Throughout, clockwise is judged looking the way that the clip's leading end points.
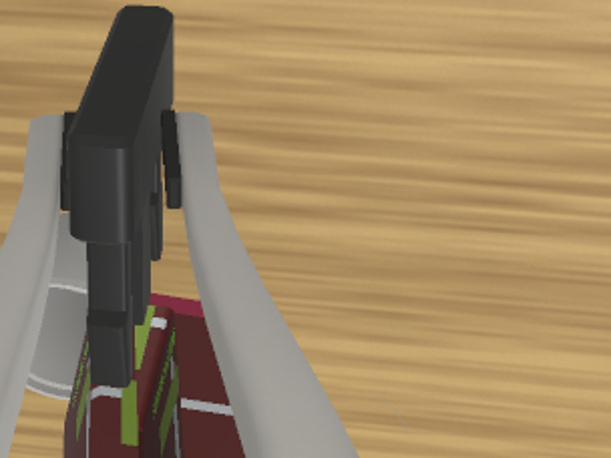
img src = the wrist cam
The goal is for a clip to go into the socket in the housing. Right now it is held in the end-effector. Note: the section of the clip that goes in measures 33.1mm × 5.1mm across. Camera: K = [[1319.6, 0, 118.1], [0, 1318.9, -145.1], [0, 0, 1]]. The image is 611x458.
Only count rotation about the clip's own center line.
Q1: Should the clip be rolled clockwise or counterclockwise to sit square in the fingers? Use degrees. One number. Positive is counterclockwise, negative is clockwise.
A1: 11

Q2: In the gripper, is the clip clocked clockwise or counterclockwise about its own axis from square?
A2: Clockwise
